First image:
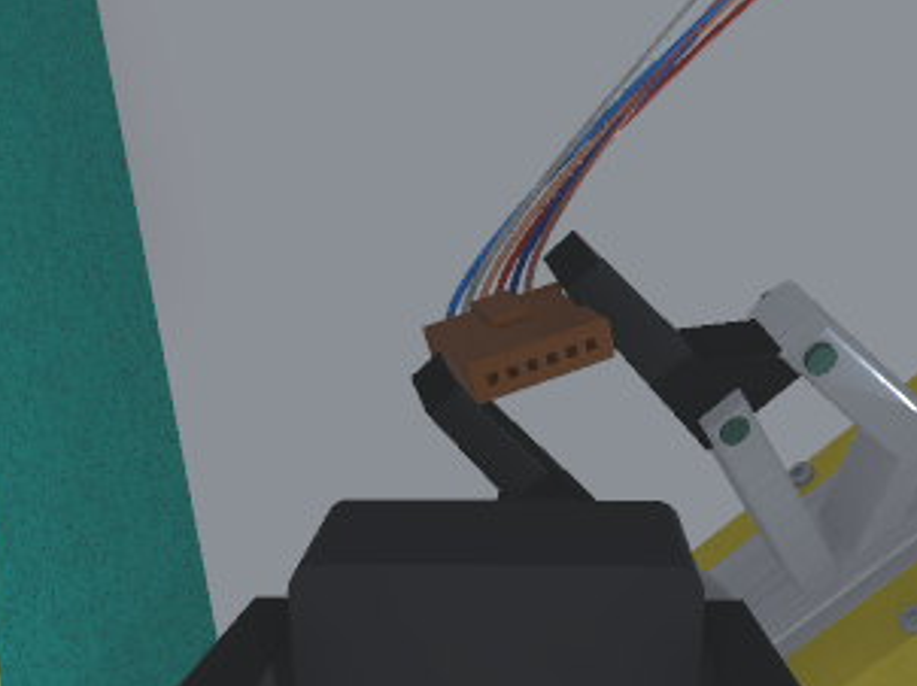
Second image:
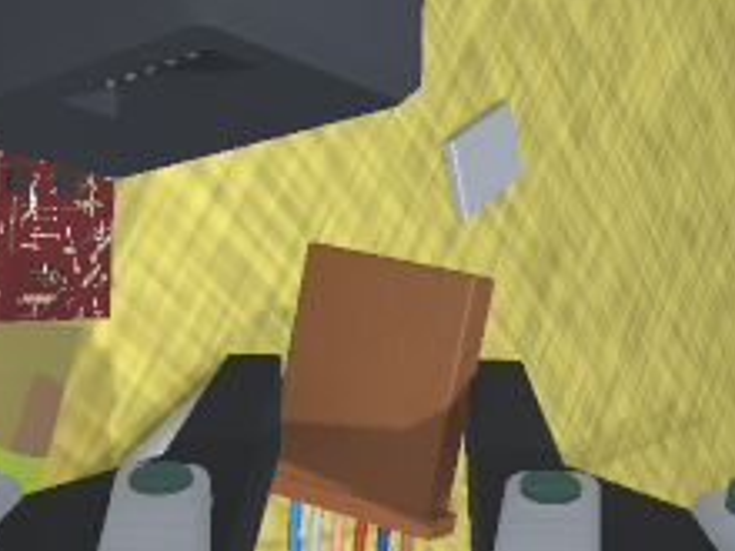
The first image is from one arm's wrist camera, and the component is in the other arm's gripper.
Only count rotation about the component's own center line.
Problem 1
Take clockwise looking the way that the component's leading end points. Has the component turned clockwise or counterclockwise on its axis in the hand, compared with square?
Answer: Counterclockwise
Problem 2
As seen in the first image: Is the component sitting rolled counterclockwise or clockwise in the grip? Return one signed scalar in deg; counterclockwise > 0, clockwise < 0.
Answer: -26.0
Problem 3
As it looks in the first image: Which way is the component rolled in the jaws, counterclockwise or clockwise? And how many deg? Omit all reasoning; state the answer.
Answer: Clockwise, 26.0°
